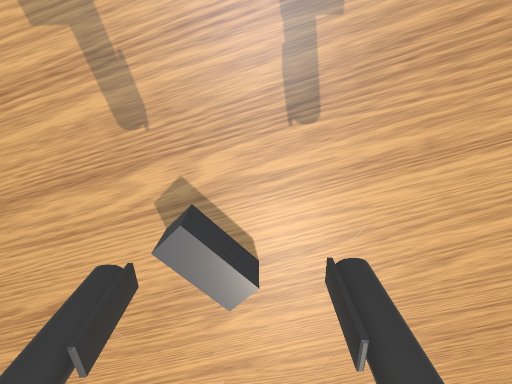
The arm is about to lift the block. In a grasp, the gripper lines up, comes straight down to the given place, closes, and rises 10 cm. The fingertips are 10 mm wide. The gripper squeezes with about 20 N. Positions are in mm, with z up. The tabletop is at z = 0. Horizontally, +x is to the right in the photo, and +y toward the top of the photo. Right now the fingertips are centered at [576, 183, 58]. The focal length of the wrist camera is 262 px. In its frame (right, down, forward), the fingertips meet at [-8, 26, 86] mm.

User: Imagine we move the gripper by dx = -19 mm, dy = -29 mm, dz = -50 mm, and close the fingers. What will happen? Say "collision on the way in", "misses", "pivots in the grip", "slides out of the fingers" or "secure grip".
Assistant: secure grip

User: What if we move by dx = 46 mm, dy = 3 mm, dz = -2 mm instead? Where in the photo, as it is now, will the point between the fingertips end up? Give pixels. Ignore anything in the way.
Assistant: [371, 261]

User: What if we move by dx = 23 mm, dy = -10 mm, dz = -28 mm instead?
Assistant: [289, 247]

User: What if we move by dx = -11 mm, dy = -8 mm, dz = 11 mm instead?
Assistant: [191, 319]

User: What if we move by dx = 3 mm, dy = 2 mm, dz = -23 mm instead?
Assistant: [243, 231]

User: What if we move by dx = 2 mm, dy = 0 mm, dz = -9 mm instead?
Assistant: [237, 256]

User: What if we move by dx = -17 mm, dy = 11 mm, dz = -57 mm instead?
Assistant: [205, 180]
